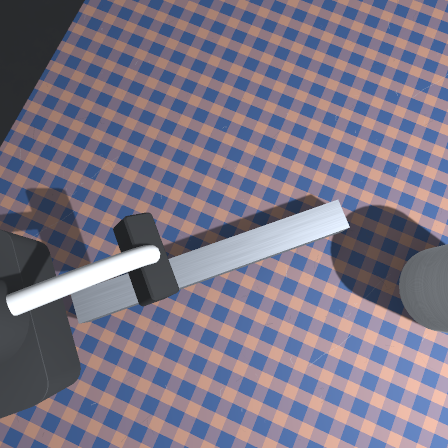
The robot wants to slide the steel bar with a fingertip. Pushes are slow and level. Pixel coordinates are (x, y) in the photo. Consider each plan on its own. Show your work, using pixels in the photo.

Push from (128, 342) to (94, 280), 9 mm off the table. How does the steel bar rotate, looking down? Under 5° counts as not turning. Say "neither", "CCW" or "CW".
Center of mass: (212, 261)
Looking along the push, its line passes 107 mm left of the center of mass.
Pushing on the left turns it clockwise.
Answer: CW

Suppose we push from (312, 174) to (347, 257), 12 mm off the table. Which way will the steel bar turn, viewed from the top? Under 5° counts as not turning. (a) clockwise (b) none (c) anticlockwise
Center of mass: (212, 261)
Looking along the push, its line passes 124 mm left of the center of mass.
Pushing on the left turns it clockwise.
Answer: a

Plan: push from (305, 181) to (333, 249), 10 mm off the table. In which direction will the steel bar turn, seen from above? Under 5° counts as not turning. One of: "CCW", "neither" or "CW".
Center of mass: (212, 261)
Looking along the push, its line passes 115 mm left of the center of mass.
Pushing on the left turns it clockwise.
Answer: CW

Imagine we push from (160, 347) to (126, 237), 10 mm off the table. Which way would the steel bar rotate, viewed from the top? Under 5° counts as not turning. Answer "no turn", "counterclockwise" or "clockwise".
Center of mass: (212, 261)
Looking along the push, its line passes 72 mm left of the center of mass.
Pushing on the left turns it clockwise.
Answer: clockwise

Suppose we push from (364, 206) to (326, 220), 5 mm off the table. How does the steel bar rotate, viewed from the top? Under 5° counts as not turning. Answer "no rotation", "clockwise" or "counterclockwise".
Center of mass: (212, 261)
The line of the push goes through the center of mass.
That leaves almost no lever to turn it.
Answer: no rotation
